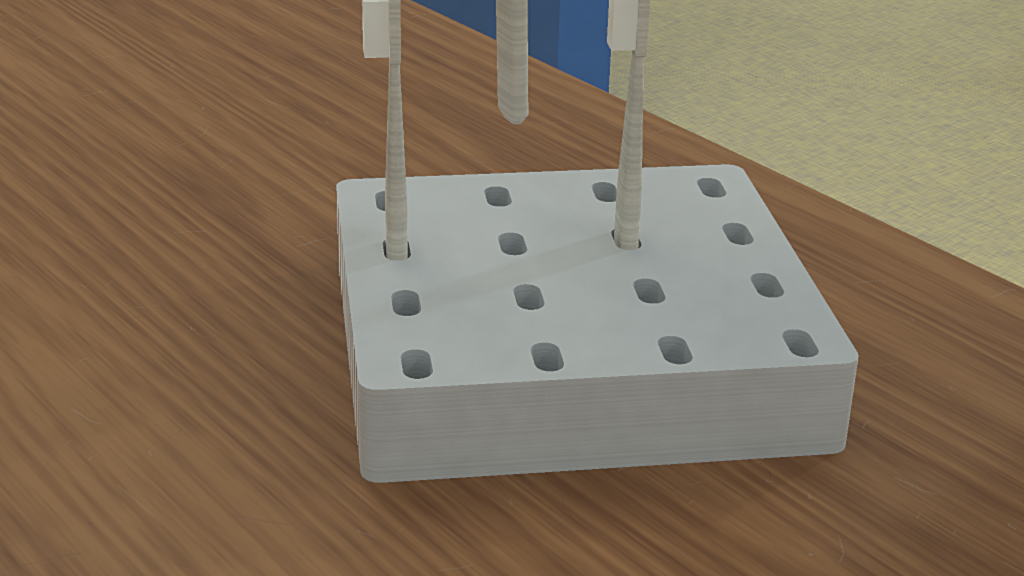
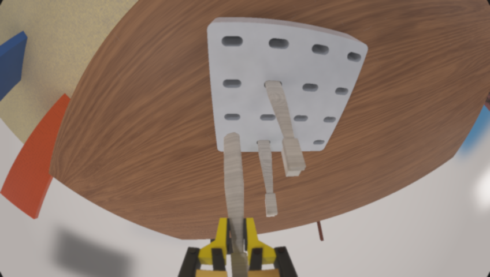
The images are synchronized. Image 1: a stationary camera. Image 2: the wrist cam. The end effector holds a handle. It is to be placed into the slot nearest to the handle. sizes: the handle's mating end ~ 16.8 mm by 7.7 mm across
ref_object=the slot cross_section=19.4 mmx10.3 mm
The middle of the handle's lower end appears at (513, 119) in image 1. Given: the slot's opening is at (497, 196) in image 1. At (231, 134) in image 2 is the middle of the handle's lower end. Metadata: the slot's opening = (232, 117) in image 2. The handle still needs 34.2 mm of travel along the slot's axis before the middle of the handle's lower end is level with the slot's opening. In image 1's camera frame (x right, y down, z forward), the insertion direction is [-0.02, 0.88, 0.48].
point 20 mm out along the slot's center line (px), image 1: (498, 152)
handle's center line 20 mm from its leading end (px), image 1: (512, 73)
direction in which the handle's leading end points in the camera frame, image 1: [0.01, 0.85, 0.53]
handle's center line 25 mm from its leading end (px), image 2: (232, 154)
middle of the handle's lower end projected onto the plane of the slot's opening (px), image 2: (232, 113)
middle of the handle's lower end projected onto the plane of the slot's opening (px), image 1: (511, 195)
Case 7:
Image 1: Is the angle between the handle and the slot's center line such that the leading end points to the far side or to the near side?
far side
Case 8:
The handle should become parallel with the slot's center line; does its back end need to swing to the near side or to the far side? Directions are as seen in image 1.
far side
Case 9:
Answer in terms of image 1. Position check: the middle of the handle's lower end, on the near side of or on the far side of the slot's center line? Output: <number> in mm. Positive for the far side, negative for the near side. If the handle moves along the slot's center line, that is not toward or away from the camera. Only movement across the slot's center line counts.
0.9
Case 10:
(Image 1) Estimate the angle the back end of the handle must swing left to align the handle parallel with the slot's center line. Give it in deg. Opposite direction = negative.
-2.0
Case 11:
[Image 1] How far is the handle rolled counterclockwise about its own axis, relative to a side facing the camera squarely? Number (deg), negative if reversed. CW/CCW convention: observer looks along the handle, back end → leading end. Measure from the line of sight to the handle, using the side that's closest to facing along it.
29.1
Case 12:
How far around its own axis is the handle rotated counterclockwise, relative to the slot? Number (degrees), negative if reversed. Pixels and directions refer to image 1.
21.4
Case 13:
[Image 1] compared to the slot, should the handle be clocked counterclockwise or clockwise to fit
clockwise
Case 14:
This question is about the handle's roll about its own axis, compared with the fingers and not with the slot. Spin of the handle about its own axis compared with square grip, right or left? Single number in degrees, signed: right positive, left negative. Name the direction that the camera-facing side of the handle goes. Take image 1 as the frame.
21.3
